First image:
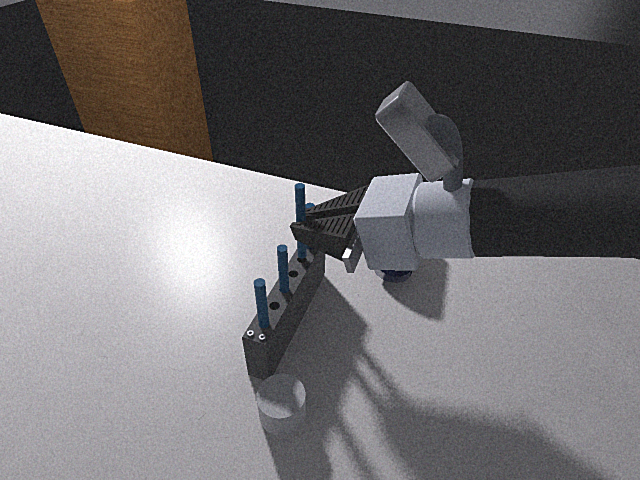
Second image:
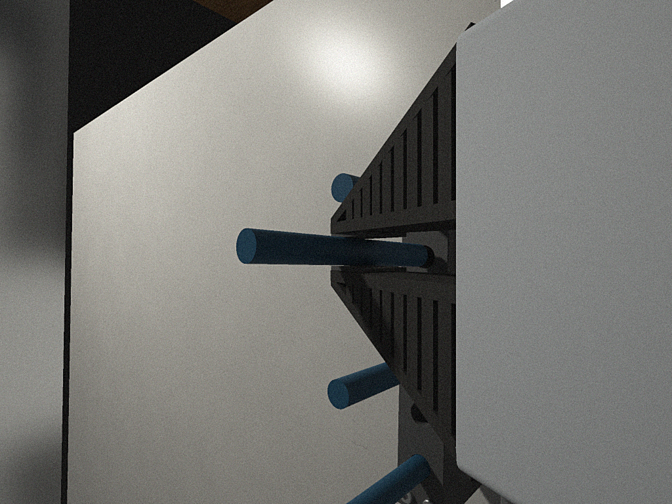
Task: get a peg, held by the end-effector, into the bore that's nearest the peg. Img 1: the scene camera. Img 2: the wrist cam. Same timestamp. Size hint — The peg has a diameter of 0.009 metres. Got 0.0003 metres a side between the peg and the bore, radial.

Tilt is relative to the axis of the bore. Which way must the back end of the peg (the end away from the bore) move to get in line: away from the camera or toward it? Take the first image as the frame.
Toward it
